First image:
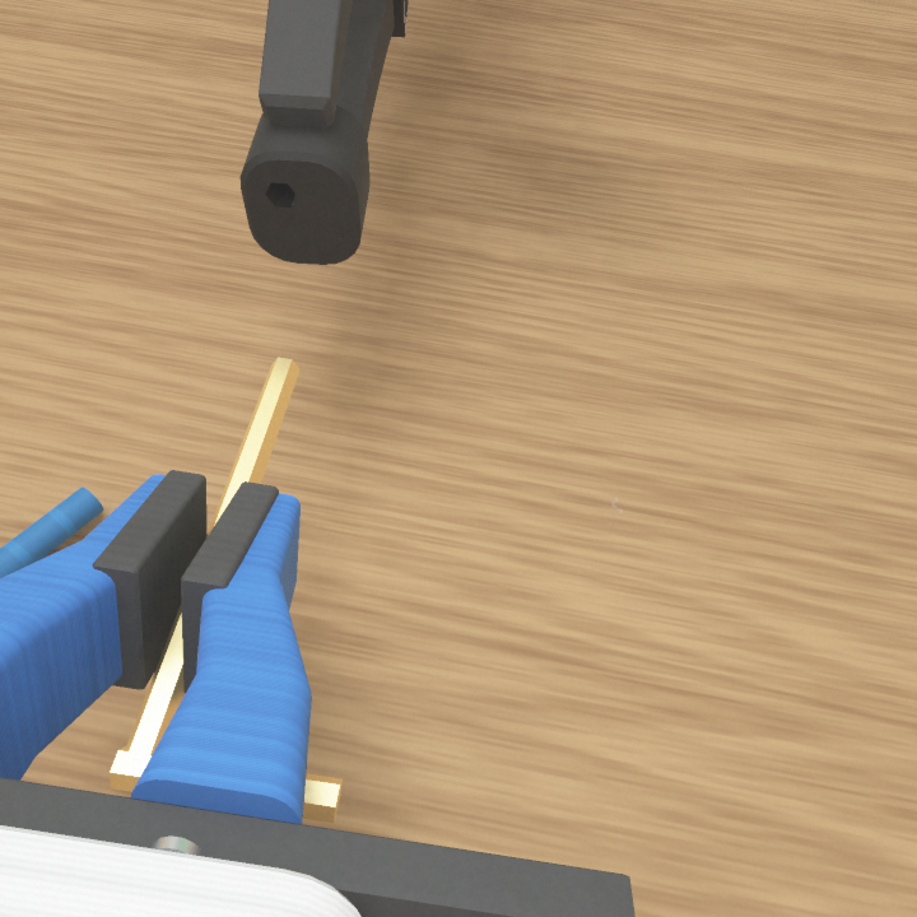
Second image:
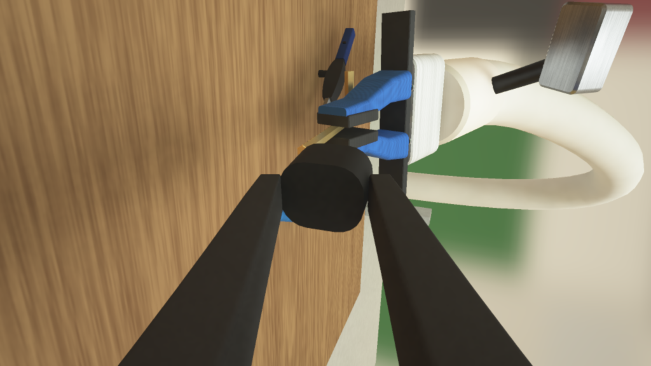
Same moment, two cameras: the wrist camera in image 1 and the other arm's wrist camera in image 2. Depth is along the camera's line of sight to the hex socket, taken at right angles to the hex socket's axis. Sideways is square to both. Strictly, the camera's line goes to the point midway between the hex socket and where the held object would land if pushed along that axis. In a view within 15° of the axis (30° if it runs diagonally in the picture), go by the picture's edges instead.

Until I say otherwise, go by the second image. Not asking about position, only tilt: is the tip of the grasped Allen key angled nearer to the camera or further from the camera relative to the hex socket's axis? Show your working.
Tip at [302, 151]
50 mm back along its center line: [335, 128]
If it were straight, that would be at [332, 120]
The difference has a component of 3.8 px further from the camera
At about 1.71 px/mm, that's 3.8 / 1.71 = 2.2 mm
Its back end leans asin(2.2 / 50) = 3° that way, so its tip points nearer to the camera
So: nearer
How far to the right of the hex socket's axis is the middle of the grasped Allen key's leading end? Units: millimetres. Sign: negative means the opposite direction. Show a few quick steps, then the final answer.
Tip at [302, 151], hex socket at [347, 184]
Gap along the axis ≈ 22.7 mm
Pushed straight in, it lands at [283, 173]
Its miss has a component of 58.6 px to the left
Scale that way ≈ 2.75 px/mm
Offset = 58.6 / 2.75 = 21.3 mm
So: -21.3
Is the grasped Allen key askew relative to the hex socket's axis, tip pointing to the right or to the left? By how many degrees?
left, 5°
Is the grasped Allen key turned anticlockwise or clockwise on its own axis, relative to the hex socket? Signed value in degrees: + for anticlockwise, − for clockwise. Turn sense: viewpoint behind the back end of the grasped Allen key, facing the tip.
-3
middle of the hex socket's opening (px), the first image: [281, 195]
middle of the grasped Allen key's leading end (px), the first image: [286, 366]
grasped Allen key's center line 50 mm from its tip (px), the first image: [208, 579]
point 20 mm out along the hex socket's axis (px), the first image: [262, 263]
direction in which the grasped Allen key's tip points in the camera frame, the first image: [0.12, -0.78, 0.62]
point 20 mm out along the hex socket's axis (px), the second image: [357, 163]
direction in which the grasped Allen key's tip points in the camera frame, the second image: [-0.31, 0.34, -0.89]
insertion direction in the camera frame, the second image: [-0.27, 0.42, -0.87]
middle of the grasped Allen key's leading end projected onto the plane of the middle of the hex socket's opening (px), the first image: [303, 290]
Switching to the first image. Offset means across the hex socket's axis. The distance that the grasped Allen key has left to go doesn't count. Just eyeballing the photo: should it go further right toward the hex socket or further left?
It should go further left.
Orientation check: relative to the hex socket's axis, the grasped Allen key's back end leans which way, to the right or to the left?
left
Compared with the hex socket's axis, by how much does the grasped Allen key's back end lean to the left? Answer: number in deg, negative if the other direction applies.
5
